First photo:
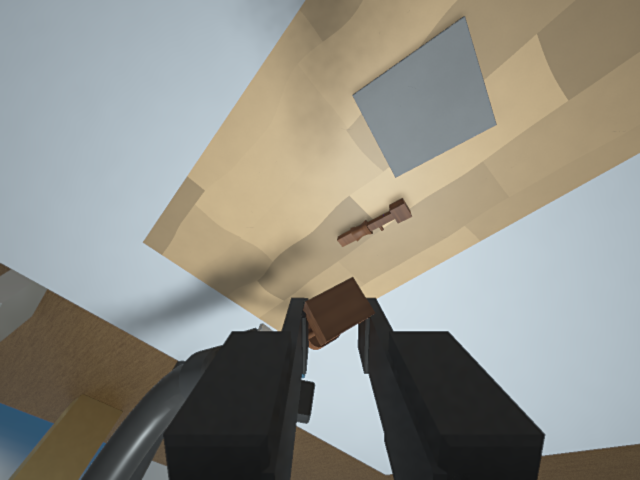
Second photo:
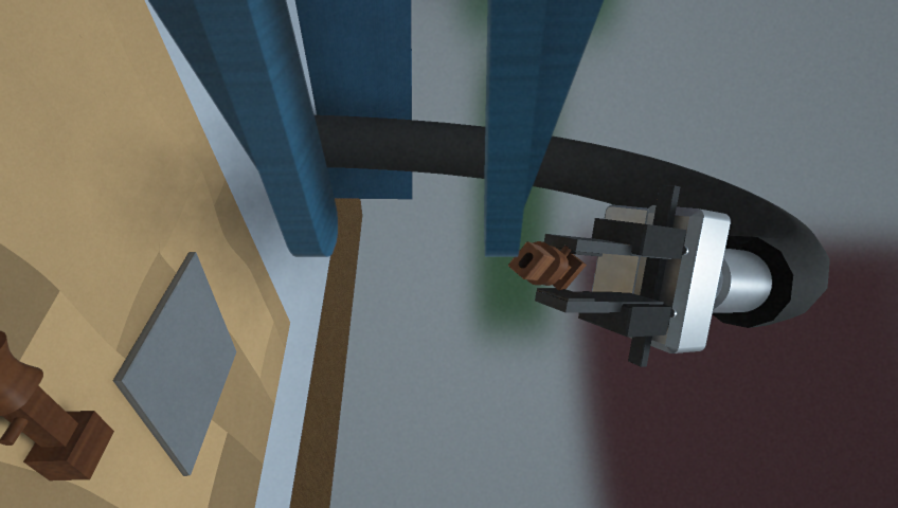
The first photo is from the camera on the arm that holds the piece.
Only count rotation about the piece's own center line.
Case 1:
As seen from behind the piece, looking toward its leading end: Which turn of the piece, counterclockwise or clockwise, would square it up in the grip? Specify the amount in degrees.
Clockwise, 29°
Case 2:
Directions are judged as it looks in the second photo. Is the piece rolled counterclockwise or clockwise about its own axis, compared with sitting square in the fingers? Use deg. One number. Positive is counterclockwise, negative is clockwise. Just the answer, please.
-29
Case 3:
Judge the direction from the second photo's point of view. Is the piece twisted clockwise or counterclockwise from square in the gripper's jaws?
Clockwise
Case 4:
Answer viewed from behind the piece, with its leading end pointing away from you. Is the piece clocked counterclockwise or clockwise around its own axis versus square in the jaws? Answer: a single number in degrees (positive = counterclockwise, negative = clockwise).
29
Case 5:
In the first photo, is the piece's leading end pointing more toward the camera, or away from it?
Away
